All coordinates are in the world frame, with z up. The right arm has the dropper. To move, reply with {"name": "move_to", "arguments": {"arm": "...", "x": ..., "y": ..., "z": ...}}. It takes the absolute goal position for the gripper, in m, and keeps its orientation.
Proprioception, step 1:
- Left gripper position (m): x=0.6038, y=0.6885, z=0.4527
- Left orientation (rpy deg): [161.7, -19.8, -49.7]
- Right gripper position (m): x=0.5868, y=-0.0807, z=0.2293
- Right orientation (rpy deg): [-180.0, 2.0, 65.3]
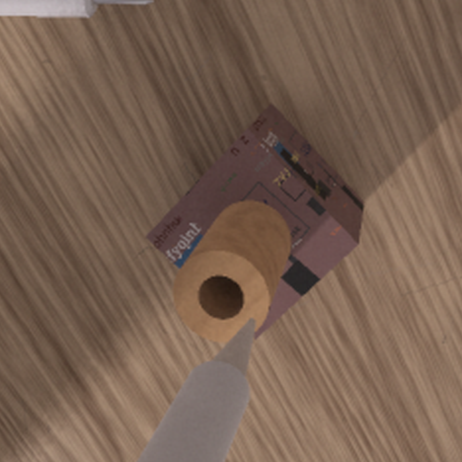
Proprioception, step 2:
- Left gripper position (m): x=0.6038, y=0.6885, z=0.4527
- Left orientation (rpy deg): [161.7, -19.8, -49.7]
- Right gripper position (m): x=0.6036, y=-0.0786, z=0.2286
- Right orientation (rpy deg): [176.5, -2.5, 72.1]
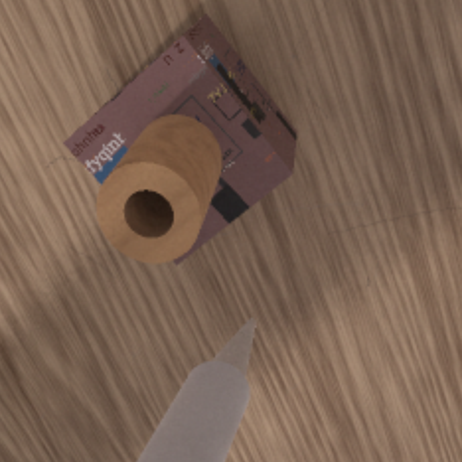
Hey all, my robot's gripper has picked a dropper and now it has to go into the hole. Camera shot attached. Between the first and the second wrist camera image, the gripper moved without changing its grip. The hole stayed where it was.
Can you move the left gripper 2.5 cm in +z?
{"name": "move_to", "arguments": {"arm": "left", "x": 0.6038, "y": 0.6885, "z": 0.4777}}
